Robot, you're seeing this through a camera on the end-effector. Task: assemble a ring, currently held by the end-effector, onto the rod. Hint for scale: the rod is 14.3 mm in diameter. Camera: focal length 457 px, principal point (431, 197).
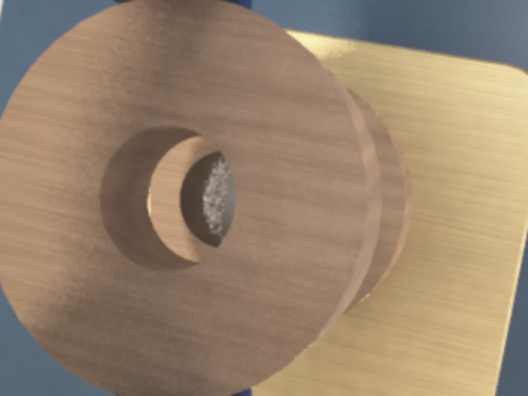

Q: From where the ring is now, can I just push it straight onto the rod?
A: Yes. It's lined up and straight, so push it straight on.
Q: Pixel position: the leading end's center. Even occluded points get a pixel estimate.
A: (207, 199)
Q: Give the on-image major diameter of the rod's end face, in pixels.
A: 98 px
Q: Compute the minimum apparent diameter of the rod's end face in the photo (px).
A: 91 px
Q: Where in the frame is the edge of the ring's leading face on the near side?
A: (382, 199)
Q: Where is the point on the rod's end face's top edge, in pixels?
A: (224, 150)
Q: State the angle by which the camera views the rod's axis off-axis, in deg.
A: 31 degrees
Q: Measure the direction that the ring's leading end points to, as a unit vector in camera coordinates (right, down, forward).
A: [0.11, 0.01, 0.99]
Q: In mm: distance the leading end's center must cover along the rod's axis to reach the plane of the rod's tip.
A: 5.3 mm
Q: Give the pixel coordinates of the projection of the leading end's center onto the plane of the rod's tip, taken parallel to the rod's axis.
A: (229, 199)
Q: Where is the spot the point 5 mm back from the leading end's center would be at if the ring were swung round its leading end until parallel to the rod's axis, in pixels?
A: (182, 199)
